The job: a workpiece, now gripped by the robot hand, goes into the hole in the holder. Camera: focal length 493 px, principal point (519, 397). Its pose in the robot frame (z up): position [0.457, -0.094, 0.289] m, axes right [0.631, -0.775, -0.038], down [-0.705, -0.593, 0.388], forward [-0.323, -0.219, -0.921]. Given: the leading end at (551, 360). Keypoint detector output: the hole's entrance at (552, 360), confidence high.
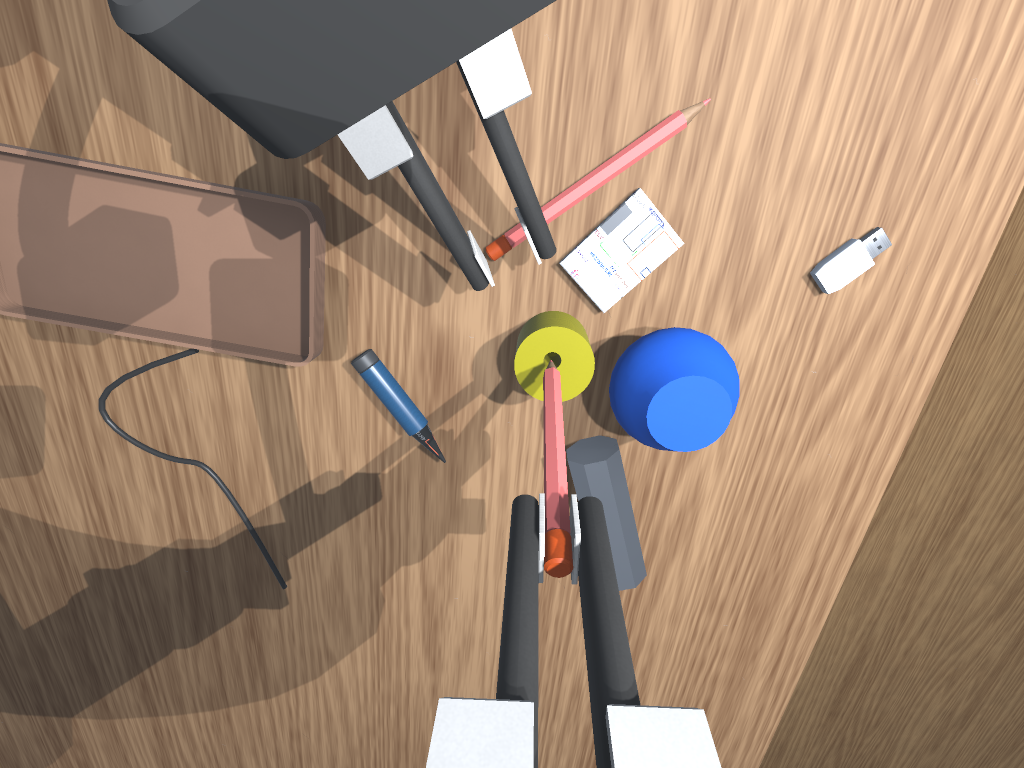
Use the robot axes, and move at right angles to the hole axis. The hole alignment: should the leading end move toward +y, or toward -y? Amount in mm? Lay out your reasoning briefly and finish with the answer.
Move to the right ≈ 0.7 mm, along [0.70, -0.71, 0.00]
Move away from the viewer ≈ 0.6 mm, along [-0.71, -0.70, 0.00]
y: 0.7 × -0.71 + 0.6 × -0.7 = -0.9 mm
Final answer: -y, 0.9 mm

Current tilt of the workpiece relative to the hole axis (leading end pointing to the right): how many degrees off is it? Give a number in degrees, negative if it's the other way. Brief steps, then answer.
Leading end at (551, 360)
50 mm back along its center line: (552, 414)
If it were straight, that would be at (553, 396)
The difference has a component of 1.8 px to the left
At about 2.25 px/mm, that's 1.8 / 2.25 = 0.8 mm
Its back end leans asin(0.8 / 50) = 1° that way, so its leading end points to the right
Final answer: 1

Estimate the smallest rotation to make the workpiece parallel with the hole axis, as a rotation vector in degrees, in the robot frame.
[-6, 8, 0]

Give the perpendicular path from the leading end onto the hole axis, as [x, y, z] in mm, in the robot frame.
[0.1, -1.0, 0.0]

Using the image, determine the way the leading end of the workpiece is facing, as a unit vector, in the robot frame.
[0.13, 0.11, -0.98]

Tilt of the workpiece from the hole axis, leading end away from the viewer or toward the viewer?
Toward

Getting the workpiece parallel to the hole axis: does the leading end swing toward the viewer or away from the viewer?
Away
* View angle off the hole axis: 19°
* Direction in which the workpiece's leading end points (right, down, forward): [0.04, -0.54, 0.84]
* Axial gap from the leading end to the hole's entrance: 1.7 mm
